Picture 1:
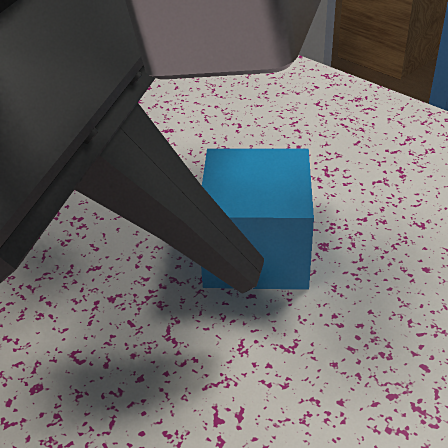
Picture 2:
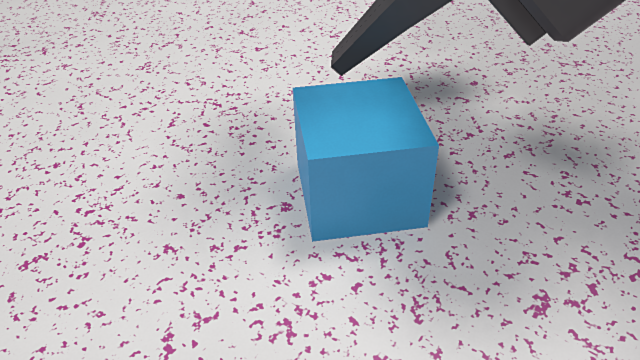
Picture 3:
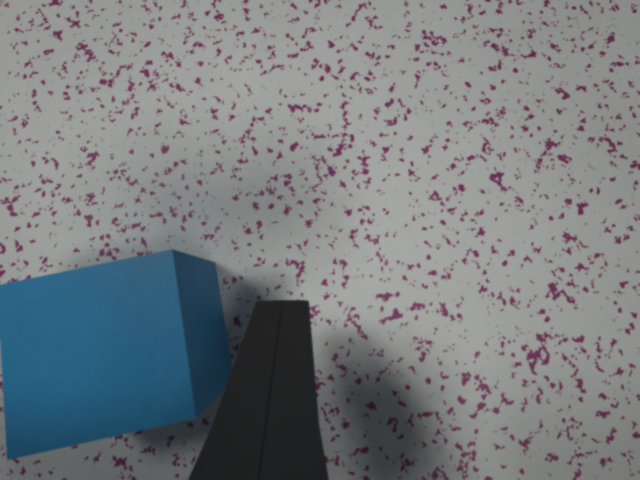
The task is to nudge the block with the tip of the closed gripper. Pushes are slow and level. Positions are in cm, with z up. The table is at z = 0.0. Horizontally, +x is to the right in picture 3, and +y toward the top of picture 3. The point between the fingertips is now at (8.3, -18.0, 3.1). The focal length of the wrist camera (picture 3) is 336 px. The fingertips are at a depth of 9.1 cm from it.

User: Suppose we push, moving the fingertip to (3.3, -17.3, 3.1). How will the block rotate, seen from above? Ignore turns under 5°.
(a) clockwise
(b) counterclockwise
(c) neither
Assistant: b

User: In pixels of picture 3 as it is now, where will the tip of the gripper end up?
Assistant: (100, 279)

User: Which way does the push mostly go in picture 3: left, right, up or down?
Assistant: left

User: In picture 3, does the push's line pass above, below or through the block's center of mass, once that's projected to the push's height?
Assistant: Above it
